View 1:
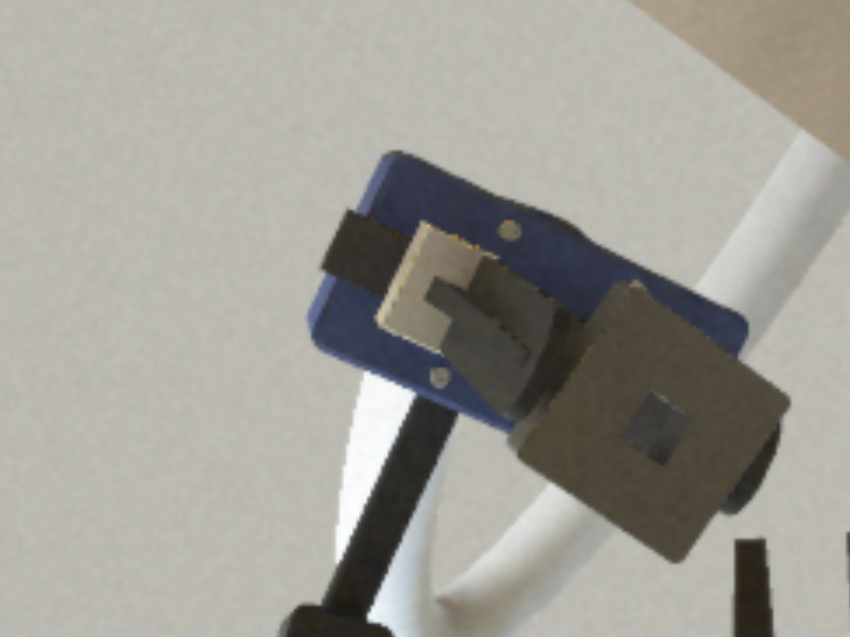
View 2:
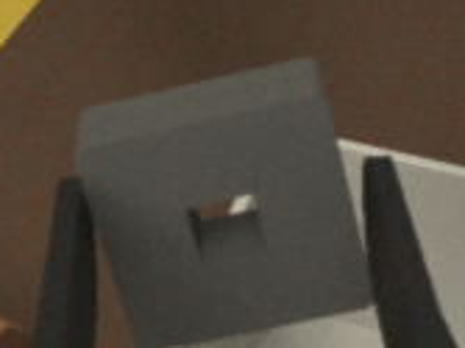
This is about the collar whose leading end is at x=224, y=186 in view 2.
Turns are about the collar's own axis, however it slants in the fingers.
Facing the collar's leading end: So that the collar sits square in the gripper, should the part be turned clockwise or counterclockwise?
Counterclockwise
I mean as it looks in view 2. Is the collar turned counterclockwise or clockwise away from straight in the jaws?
Counterclockwise
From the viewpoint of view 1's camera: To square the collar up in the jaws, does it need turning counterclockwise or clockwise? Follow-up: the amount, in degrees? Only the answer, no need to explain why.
Counterclockwise, 10°
